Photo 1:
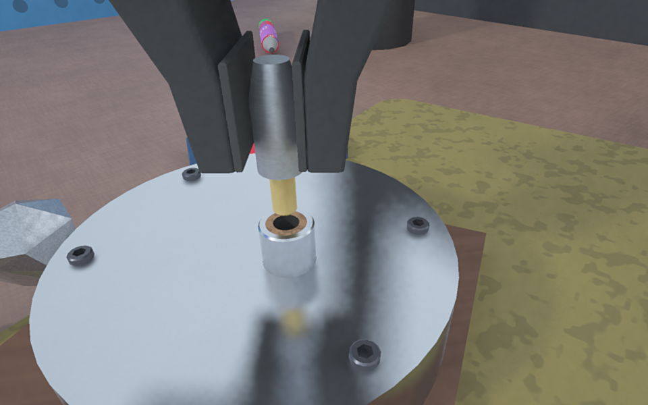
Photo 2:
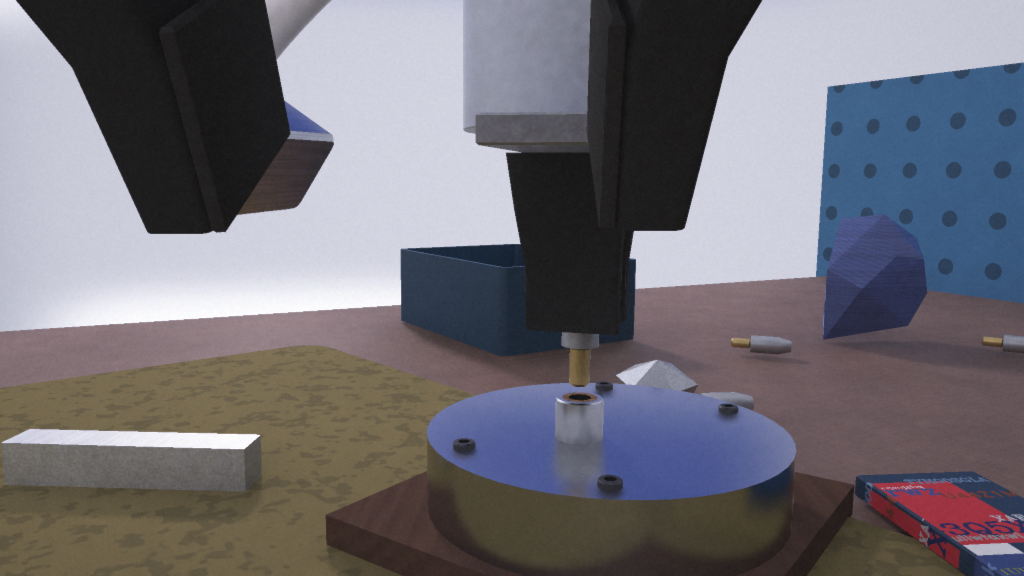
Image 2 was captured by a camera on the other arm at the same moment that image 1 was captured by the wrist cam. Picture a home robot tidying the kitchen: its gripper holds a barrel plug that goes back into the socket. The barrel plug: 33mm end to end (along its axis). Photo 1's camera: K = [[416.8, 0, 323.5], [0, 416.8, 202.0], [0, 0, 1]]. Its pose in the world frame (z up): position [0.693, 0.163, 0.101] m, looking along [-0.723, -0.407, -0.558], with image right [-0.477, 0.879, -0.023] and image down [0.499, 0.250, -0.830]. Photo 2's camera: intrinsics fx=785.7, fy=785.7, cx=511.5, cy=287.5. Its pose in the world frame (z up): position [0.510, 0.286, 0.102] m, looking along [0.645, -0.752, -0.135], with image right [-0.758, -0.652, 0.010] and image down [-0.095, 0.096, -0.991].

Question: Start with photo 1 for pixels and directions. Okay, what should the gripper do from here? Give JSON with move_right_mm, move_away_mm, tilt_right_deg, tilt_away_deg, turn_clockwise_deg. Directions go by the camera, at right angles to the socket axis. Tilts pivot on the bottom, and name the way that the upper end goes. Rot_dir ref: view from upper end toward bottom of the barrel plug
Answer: {"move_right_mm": 0.0, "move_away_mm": 0.2, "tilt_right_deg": 0, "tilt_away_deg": 0, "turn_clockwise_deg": 0}
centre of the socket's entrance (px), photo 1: (286, 222)
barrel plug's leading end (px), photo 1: (285, 211)
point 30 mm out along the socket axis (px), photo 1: (274, 94)
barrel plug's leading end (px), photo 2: (579, 385)
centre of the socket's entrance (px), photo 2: (579, 397)
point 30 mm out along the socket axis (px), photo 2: (582, 287)
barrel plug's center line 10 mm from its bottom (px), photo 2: (580, 348)
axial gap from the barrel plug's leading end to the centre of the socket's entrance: 3.3 mm
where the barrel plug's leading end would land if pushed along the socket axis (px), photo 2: (579, 397)
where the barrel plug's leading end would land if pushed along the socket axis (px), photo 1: (286, 223)
